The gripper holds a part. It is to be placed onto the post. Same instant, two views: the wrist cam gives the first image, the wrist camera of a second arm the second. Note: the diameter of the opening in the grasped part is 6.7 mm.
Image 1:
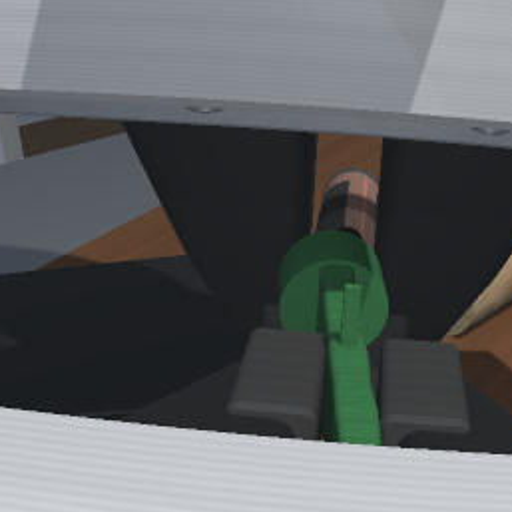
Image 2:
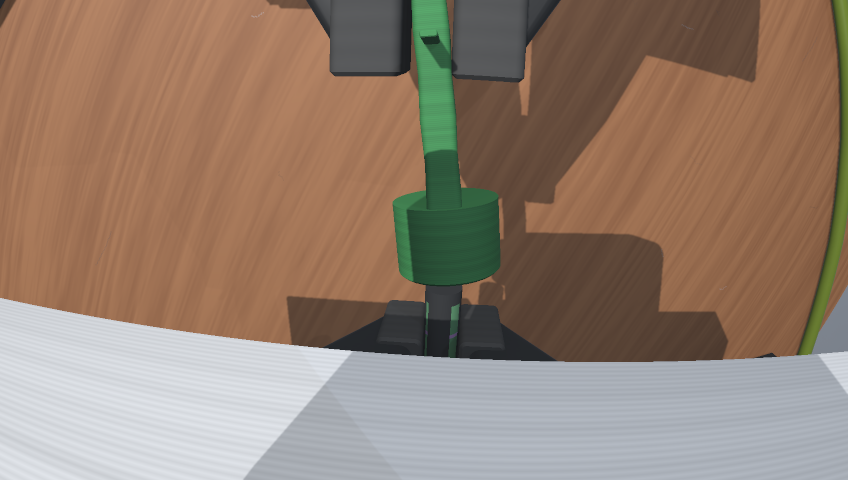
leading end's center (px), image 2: [449, 267]
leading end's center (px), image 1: [330, 276]
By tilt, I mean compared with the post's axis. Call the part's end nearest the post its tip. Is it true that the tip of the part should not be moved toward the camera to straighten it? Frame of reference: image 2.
Yes
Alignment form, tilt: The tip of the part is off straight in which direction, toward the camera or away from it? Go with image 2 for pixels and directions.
The tip is off straight by 5° toward the camera.
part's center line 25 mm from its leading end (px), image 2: [434, 53]
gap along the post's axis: 13 mm
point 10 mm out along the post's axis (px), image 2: [447, 230]
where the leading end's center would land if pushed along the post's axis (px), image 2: [444, 353]
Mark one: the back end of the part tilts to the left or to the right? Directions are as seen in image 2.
left
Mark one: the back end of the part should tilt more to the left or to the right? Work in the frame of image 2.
right
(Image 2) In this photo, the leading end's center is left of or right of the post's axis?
right
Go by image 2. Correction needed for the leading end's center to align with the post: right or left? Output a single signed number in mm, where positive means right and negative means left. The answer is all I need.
-1
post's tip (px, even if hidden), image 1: [330, 374]
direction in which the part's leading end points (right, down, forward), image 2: [0.08, 0.95, 0.29]
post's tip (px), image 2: [444, 286]
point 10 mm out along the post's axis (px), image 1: [326, 409]
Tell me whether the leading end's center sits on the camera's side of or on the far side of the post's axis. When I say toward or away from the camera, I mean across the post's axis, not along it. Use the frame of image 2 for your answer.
camera's side
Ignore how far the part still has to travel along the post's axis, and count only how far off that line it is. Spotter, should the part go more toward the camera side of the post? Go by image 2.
No
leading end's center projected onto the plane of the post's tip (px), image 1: [335, 242]
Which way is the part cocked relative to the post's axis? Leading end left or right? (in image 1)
left
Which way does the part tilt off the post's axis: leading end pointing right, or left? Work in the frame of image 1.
left
